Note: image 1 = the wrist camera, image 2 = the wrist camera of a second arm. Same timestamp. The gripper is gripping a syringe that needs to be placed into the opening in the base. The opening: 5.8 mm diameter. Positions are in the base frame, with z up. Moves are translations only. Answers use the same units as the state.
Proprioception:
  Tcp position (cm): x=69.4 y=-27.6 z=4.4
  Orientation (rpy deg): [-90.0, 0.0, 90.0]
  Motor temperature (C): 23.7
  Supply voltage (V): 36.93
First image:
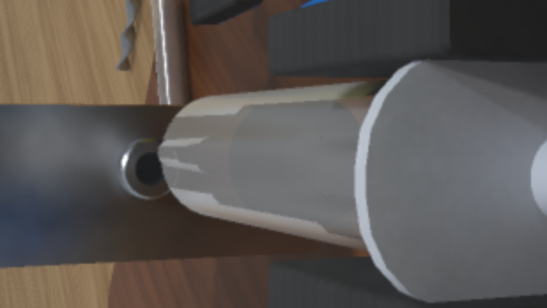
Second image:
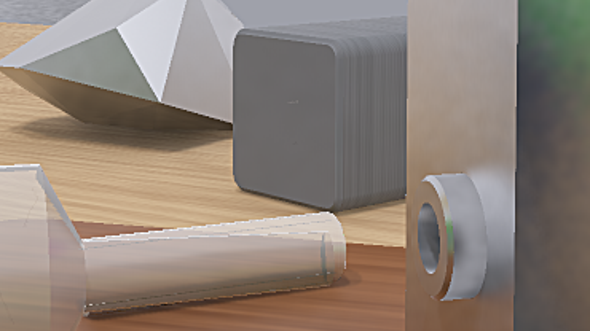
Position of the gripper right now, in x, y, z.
x=69.4 y=-27.6 z=4.4
